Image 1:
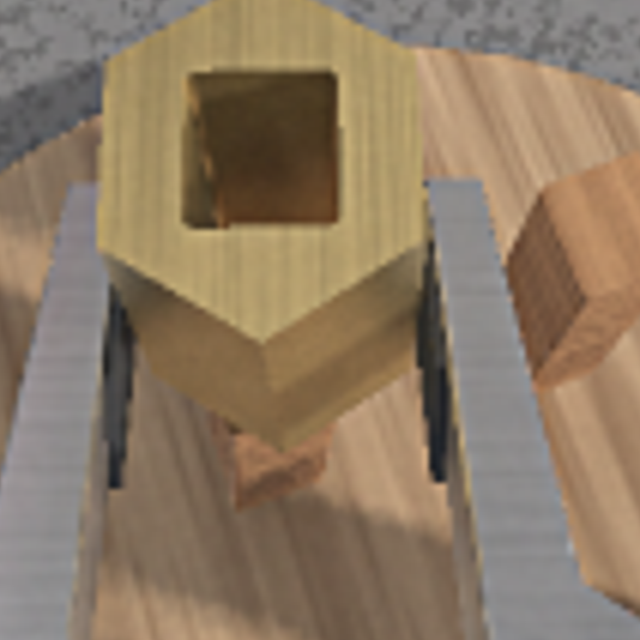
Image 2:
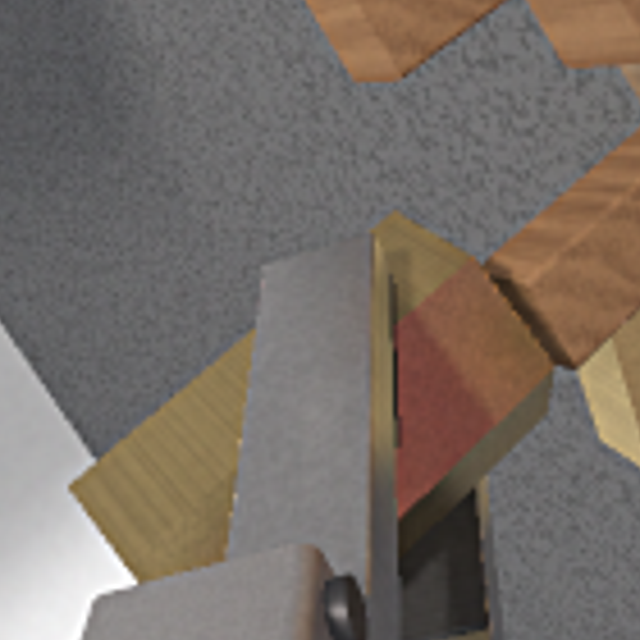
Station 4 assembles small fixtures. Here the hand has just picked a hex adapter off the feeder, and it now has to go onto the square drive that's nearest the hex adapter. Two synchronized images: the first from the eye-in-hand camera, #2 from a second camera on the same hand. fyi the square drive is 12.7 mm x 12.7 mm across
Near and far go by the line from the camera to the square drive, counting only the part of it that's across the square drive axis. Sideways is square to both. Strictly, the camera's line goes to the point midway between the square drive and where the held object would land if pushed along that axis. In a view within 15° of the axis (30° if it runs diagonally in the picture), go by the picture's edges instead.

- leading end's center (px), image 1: [282, 295]
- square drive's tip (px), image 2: [522, 319]
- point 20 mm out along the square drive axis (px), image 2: [399, 431]
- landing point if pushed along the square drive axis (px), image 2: [490, 294]
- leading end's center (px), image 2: [472, 310]
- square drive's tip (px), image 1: [268, 354]
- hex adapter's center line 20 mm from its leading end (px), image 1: [274, 241]
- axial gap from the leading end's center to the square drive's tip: 3 mm
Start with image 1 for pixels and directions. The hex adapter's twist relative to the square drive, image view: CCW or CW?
CW
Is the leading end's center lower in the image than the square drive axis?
no
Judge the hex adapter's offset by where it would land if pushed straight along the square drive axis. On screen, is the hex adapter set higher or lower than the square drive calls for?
higher
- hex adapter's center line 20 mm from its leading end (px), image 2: [348, 423]
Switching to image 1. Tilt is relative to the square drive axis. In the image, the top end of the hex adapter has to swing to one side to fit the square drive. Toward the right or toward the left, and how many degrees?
Toward the right, 3°
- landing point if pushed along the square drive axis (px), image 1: [281, 302]
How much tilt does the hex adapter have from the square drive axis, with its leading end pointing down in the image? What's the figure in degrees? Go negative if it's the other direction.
2
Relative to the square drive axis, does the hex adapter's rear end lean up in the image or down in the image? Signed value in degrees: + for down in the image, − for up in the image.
-2
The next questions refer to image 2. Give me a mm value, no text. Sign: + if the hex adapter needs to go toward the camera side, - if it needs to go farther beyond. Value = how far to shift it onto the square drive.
3
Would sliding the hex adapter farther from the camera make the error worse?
Yes
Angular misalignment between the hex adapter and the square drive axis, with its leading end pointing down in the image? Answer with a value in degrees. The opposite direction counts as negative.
-1
